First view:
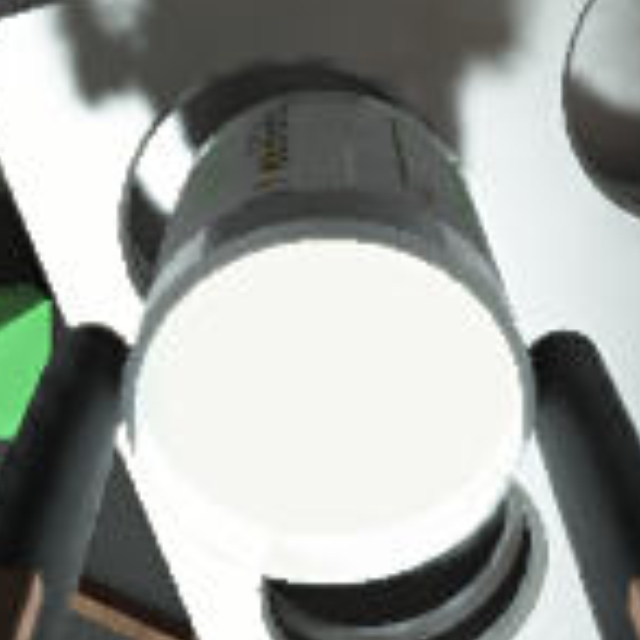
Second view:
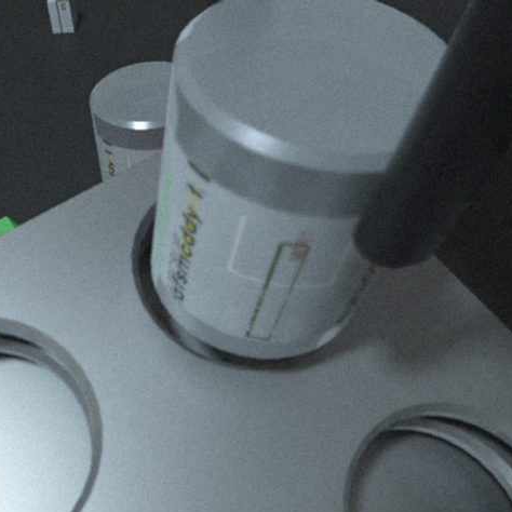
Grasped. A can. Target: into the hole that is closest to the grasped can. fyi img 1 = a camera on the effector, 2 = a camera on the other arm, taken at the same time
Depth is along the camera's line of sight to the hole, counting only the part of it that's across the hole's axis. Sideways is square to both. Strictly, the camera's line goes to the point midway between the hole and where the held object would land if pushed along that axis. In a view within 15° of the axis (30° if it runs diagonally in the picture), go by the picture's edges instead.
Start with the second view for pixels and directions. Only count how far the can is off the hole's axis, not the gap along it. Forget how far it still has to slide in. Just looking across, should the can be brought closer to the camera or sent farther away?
farther away
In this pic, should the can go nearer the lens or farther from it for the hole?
Farther
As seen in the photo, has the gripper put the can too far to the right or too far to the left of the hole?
It has put it too far to the right.
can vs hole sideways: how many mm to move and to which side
3.4 mm, left
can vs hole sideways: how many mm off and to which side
3.4 mm, right
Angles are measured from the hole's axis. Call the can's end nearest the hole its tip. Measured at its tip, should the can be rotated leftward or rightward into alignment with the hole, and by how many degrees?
Leftward, 7.2°
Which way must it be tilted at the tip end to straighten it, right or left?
left
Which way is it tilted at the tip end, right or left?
right
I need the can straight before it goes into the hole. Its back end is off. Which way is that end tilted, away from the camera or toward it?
Away from the camera.
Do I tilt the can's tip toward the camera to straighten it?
No.
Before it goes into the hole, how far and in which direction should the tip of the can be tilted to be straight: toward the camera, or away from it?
6.3° away from the camera
